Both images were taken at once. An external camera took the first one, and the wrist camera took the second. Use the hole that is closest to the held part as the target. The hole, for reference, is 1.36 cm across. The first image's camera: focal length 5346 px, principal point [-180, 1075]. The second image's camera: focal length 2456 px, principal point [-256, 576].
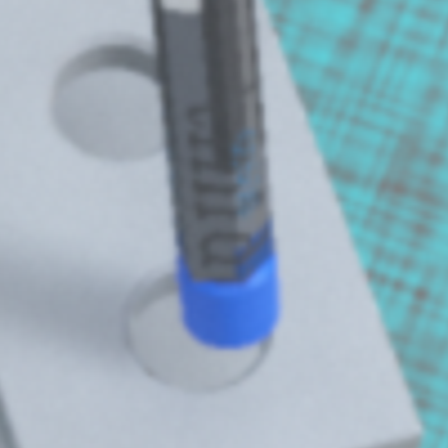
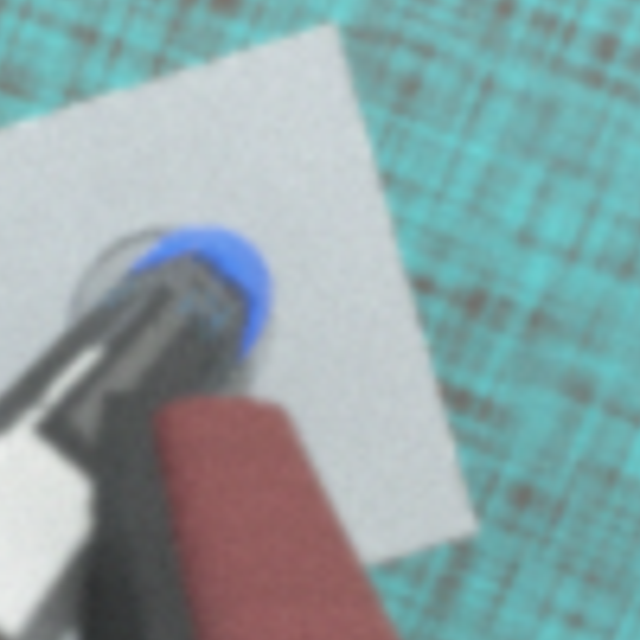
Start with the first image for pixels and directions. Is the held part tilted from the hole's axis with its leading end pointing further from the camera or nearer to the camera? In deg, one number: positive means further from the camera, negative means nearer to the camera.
-10
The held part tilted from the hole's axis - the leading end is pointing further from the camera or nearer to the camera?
Nearer
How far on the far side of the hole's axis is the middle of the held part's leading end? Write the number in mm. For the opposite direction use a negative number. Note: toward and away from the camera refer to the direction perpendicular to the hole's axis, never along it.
-1.8
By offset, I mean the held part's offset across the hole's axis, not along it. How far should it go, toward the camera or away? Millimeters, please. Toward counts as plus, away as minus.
-1.8 mm
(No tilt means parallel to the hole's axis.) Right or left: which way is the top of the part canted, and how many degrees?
Left, 10 degrees
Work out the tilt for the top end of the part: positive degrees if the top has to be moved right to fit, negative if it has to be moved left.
+10°
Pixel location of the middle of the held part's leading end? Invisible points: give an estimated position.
[231, 317]
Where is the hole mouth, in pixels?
[197, 324]
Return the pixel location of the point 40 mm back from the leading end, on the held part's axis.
[205, 40]
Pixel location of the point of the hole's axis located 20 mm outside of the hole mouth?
[213, 225]
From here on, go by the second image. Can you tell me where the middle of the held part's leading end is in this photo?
[205, 292]
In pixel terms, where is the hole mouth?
[167, 329]
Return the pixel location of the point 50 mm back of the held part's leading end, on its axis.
[81, 442]
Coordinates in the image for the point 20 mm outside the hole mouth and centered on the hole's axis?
[185, 341]
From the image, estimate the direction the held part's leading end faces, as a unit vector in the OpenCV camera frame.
[0.30, -0.27, 0.91]
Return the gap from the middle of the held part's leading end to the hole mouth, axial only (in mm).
5.7 mm
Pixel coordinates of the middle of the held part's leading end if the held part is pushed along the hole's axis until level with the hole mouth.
[199, 290]
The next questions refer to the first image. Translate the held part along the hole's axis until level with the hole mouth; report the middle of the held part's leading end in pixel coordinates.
[227, 344]
